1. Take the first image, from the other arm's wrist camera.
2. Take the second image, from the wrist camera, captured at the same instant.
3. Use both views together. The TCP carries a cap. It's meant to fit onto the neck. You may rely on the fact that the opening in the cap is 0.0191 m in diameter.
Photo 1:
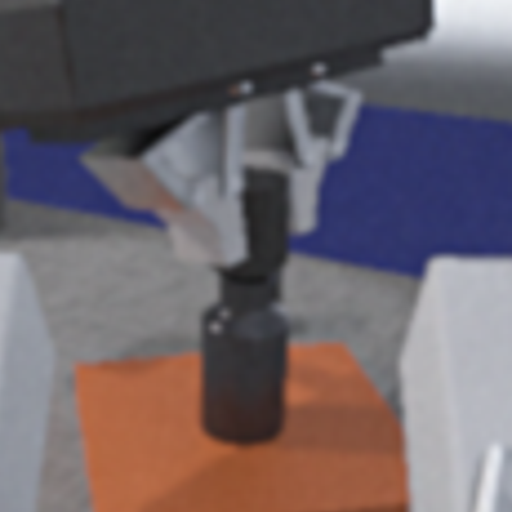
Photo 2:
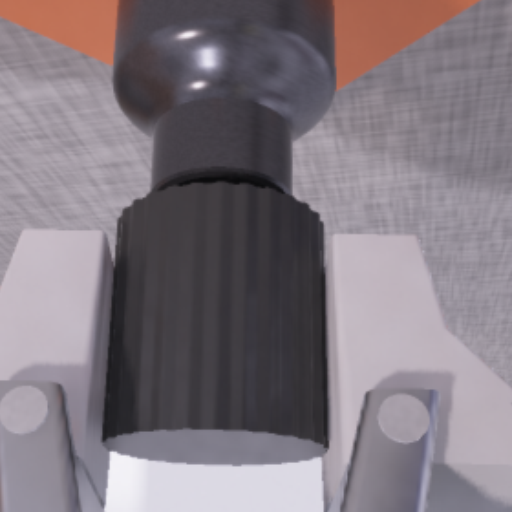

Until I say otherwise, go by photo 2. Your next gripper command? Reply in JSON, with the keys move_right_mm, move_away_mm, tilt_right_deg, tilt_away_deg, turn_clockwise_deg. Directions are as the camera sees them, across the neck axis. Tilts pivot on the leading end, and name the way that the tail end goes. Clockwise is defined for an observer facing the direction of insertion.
{"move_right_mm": 0.0, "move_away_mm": -0.1, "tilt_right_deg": 0, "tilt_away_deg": 0, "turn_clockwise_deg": 0}
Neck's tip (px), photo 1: (246, 272)
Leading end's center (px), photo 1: (247, 261)
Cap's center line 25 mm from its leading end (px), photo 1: (249, 181)
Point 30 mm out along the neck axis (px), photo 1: (249, 176)
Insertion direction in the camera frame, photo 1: [-0.01, 0.89, 0.45]
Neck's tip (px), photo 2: (220, 204)
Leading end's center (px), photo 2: (220, 230)
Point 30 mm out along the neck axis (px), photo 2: (214, 451)
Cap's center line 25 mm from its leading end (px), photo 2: (215, 438)
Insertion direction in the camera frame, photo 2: [0.03, -0.94, 0.33]
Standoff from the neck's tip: 3.5 mm
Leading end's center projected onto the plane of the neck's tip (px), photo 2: (220, 204)
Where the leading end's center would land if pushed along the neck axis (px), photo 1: (247, 272)
